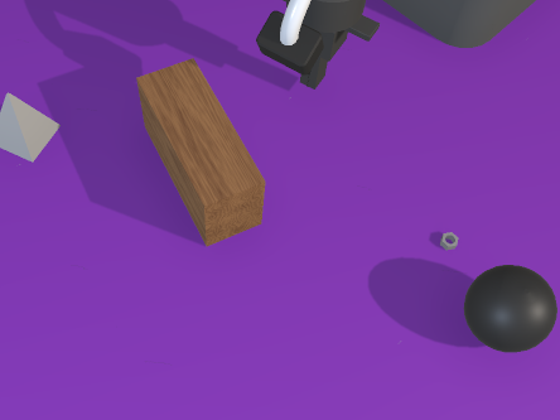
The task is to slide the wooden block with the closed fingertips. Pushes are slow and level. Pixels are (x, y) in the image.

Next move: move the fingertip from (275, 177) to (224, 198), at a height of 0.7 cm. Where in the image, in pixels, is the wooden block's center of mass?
(200, 152)

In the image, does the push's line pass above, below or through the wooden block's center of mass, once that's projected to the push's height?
Below it

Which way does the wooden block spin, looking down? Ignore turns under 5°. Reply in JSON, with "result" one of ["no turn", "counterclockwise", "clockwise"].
{"result": "clockwise"}
